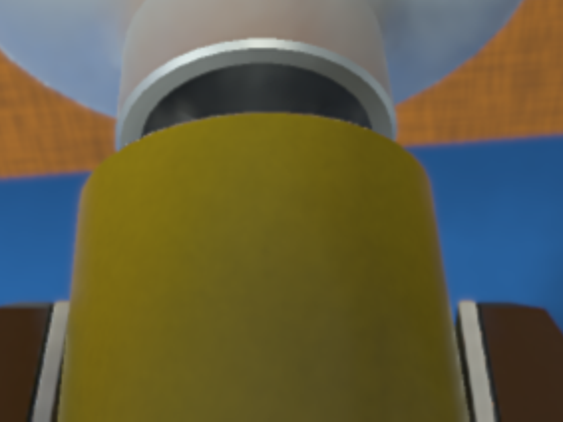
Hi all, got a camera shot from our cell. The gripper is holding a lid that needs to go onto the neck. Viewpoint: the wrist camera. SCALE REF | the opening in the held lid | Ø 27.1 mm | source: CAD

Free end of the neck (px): [257, 144]
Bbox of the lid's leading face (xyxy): [81, 110, 429, 278]
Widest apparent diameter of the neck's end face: 271 px
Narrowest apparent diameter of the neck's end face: 179 px
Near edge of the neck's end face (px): [253, 48]
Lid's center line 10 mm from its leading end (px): [260, 321]
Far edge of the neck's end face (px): [260, 228]
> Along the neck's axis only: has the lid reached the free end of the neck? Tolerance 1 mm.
No
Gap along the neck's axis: 0.006 m
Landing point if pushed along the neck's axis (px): [254, 145]
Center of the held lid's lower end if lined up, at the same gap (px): [259, 203]
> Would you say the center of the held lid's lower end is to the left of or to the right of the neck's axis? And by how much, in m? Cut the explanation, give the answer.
0.000 m
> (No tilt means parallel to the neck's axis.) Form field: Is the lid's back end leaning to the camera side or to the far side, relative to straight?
The back end leans 10° to the far side.
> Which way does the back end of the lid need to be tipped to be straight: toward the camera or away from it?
The back end needs to be tipped toward the camera.
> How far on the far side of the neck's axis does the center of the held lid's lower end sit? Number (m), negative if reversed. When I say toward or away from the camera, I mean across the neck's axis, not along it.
0.000
